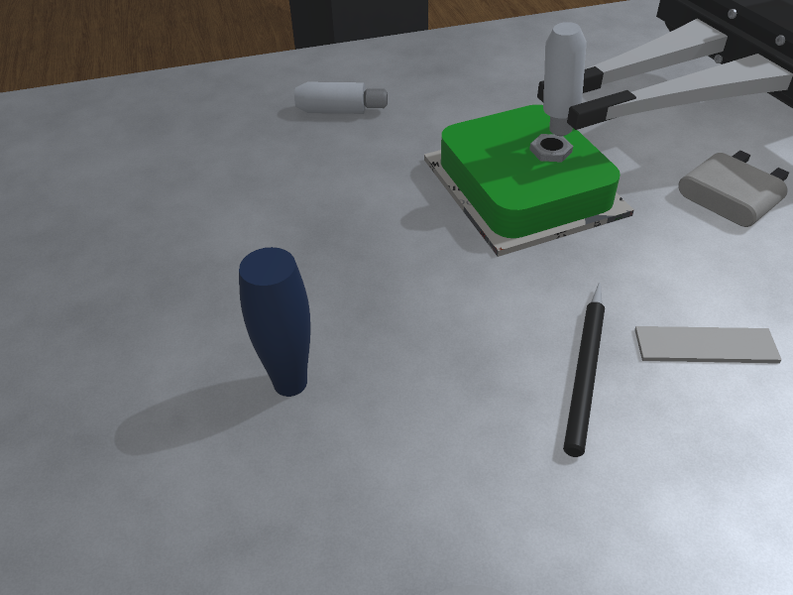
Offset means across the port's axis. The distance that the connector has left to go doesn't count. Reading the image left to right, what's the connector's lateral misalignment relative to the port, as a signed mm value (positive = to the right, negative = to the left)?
+3.5 mm
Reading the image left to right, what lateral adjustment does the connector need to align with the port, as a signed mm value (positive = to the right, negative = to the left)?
-3.5 mm
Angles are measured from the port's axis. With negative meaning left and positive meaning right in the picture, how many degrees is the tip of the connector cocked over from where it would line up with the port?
5°
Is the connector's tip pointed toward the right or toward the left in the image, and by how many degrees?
Toward the right, 5°
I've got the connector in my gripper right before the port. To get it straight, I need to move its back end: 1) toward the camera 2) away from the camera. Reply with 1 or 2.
2
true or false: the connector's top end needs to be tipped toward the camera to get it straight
false
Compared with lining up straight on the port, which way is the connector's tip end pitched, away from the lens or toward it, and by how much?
Away from the lens, 3°
